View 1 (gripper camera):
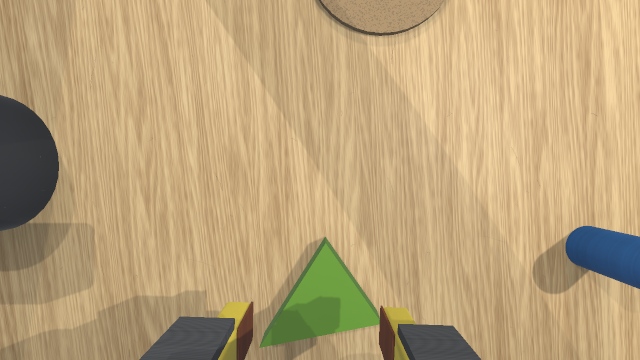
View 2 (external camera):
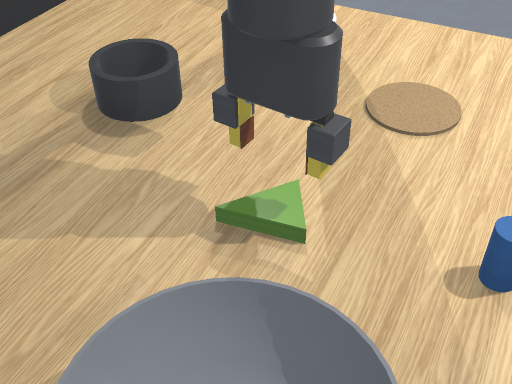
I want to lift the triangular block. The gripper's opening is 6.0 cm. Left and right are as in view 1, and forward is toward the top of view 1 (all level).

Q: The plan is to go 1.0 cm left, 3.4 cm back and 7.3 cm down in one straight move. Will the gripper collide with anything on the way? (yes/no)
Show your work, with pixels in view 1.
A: Path of the gripper's tip: (316, 322) to (304, 310)
Height above the table: 5.8 cm to -1.5 cm
After 4.6 cm, a finger hits the triangular block at (355, 328).
Answer: yes
